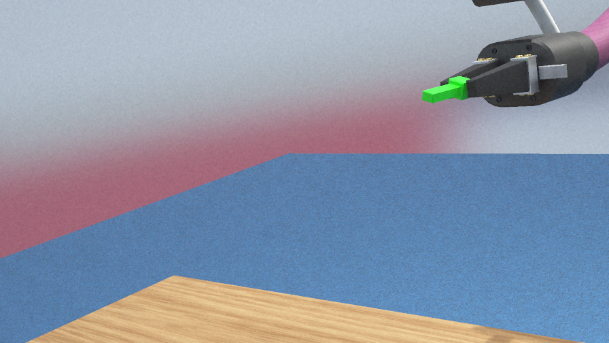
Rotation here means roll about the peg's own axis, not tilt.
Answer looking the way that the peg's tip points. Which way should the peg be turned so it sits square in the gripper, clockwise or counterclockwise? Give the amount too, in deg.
Clockwise, 18°
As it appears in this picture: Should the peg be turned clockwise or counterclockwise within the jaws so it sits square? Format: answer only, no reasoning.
Counterclockwise
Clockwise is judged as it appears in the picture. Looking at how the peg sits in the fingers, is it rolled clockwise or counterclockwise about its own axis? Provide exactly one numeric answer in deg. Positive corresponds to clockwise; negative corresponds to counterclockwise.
18
